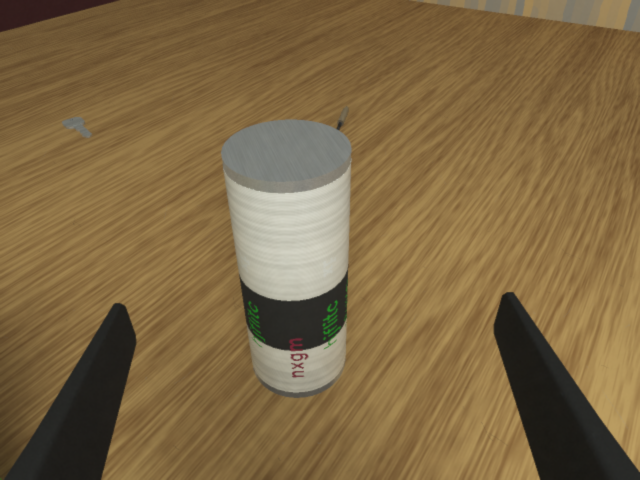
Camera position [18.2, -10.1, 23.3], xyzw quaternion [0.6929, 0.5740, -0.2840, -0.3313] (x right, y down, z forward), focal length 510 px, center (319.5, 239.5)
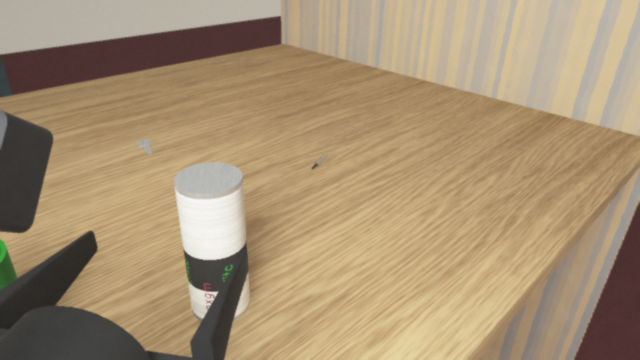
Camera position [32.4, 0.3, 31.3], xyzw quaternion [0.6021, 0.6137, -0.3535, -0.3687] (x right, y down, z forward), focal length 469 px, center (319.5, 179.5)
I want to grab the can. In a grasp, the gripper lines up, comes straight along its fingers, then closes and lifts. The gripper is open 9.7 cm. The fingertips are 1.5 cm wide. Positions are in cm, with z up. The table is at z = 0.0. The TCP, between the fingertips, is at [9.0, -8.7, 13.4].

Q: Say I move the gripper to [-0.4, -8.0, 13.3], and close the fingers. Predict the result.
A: It's held firmly, and lifts cleanly.
